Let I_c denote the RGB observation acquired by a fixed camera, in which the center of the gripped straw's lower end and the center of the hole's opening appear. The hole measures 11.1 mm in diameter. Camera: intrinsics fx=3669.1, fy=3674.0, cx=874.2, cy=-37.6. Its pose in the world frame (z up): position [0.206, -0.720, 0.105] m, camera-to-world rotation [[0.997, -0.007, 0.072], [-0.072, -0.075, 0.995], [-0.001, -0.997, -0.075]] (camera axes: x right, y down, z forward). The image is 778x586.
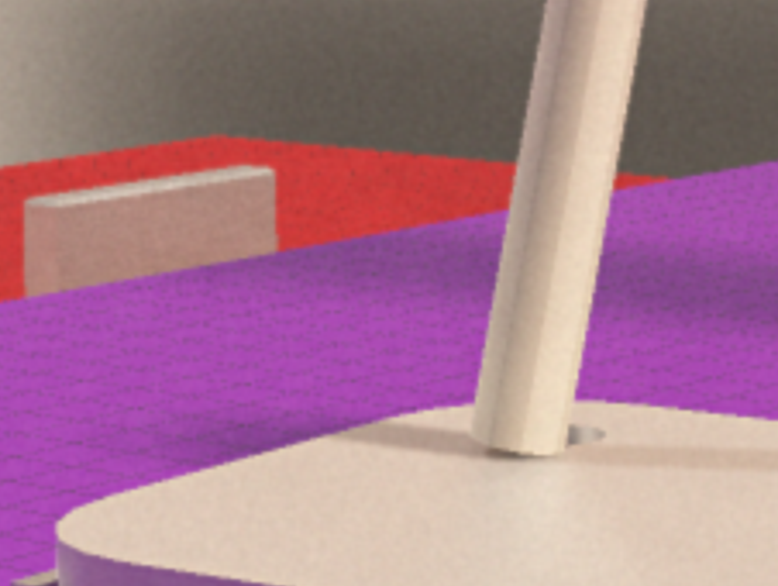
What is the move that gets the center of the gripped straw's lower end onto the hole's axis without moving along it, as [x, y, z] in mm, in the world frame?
[3.2, 7.5, 0.0]

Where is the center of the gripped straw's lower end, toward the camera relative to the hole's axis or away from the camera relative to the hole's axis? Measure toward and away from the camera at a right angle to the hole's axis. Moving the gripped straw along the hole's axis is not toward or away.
toward

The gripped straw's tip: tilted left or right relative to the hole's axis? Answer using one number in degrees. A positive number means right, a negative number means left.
-11

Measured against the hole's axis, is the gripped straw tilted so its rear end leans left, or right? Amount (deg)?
11 degrees right

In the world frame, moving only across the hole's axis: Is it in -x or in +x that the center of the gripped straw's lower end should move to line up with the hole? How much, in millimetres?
3.2 mm +x

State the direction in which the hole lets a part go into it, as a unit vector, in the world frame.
[0.00, 0.00, -1.00]
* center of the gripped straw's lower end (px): (517, 440)
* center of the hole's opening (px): (551, 435)
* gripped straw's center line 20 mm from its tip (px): (552, 243)
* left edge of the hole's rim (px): (496, 436)
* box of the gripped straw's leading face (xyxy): [469, 427, 564, 454]
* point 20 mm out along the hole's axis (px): (549, 238)
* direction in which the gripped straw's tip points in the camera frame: [-0.18, 0.98, 0.08]
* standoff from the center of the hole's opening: 1.0 mm
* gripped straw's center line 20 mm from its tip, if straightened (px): (515, 239)
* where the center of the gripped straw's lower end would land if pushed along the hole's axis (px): (517, 451)
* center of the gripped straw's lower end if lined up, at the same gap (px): (551, 425)
